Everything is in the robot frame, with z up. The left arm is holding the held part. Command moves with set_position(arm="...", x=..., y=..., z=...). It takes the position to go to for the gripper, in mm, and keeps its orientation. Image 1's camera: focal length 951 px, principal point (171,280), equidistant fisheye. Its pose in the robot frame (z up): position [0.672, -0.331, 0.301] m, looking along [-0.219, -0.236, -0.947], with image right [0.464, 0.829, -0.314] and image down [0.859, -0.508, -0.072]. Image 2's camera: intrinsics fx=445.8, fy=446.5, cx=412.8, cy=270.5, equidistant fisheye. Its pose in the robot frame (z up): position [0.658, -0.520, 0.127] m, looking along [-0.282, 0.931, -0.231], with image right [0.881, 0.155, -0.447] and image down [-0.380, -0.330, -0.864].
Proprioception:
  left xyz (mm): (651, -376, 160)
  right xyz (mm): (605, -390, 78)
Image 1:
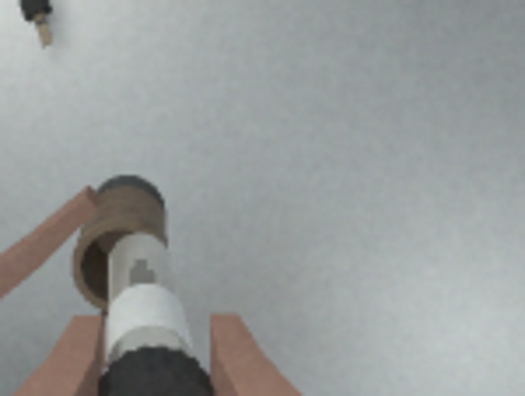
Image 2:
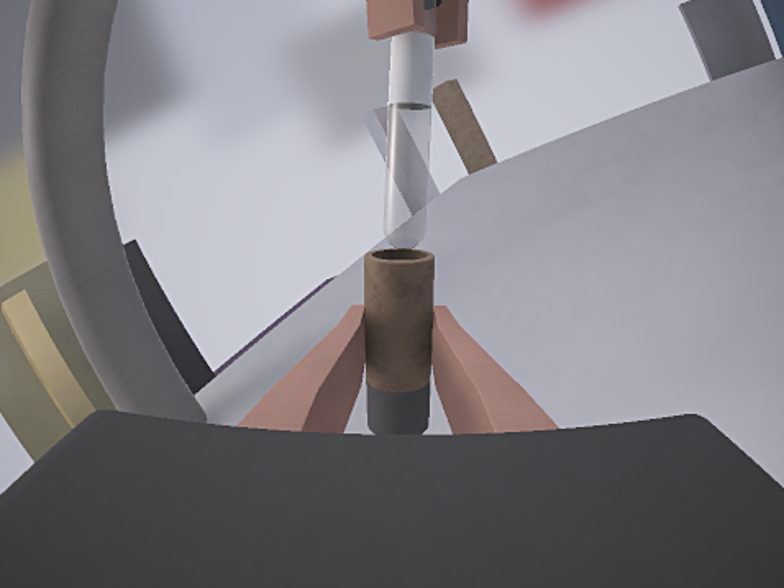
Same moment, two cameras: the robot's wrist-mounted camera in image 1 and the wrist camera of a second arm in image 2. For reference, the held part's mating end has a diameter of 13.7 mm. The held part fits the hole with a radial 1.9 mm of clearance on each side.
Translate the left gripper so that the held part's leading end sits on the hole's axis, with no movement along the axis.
set_position(arm="left", x=651, y=-381, z=161)

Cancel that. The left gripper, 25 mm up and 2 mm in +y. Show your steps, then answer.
Now at (651, -376, 160)
Move by (0, 2, 25)
x: 651 + 0 = 651
y: -376 + 2 = -374
z: 160 + 25 = 185
So: set_position(arm="left", x=651, y=-374, z=185)
